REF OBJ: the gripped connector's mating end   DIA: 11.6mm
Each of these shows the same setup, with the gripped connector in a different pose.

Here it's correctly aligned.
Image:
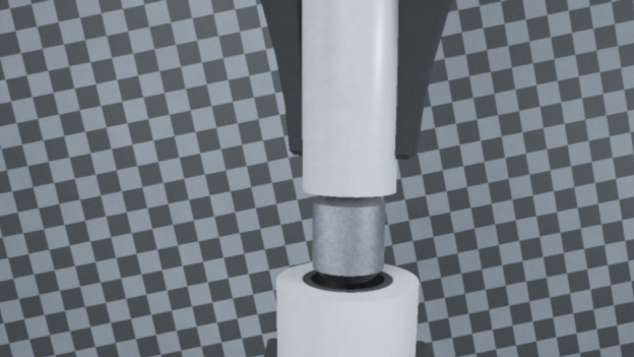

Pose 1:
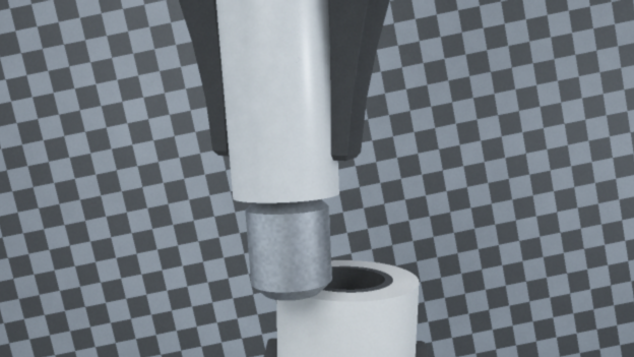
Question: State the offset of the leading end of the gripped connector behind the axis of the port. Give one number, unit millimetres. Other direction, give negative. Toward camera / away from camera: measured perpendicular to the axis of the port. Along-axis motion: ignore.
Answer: -9.6
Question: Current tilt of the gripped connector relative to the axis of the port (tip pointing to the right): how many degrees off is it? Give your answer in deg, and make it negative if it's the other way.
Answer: +3
